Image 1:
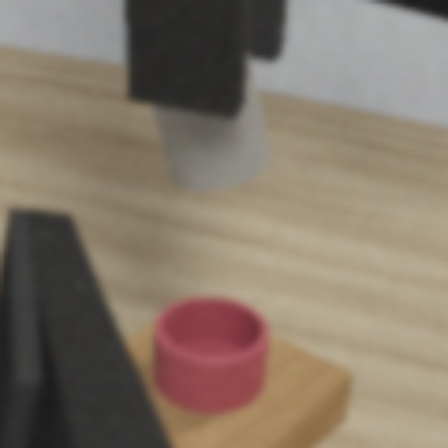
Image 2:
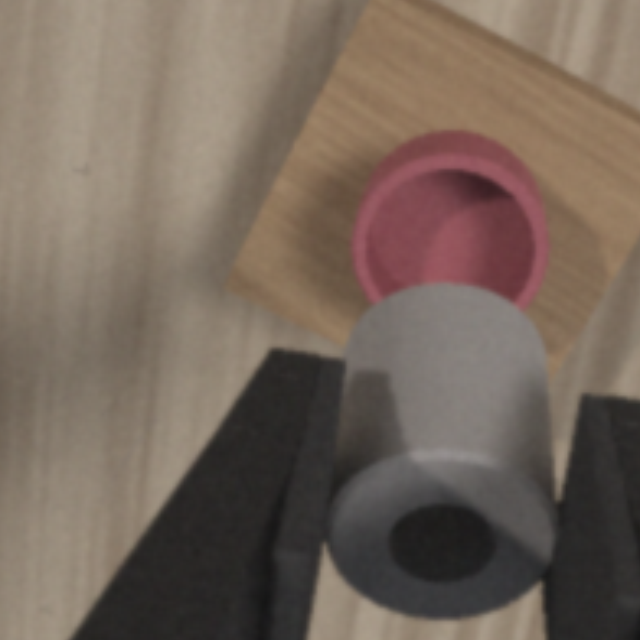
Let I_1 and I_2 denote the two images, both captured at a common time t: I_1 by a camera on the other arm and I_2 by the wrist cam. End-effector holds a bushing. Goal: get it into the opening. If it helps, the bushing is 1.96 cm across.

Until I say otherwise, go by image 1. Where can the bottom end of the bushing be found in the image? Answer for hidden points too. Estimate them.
(220, 166)
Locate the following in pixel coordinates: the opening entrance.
(212, 327)
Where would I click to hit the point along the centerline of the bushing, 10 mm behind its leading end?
(209, 118)
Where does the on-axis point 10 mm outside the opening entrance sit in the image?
(214, 286)
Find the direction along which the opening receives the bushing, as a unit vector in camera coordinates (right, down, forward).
[0.03, 0.84, 0.55]
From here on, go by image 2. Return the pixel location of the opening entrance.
(450, 250)
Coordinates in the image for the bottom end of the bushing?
(444, 368)
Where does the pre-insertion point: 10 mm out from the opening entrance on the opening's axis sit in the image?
(449, 277)
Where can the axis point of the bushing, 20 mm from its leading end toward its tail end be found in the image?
(442, 507)
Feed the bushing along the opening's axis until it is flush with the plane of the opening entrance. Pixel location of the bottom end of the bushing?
(449, 252)
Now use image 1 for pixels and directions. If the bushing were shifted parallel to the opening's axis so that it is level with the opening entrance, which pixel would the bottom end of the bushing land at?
(211, 326)
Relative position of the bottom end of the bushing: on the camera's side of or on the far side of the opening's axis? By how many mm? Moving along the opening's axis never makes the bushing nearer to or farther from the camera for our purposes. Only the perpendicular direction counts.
Far side, 0.1 mm
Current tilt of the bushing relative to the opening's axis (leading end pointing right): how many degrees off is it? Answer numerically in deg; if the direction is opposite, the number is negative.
14
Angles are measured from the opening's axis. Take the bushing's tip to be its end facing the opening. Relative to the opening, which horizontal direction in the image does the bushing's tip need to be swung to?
Left
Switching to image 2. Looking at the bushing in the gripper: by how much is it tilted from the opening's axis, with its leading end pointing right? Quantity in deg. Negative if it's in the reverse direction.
-1
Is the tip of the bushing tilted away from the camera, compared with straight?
No
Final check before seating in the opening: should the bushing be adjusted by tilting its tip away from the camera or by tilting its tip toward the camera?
It should be adjusted by tilting its tip 14° away from the camera.
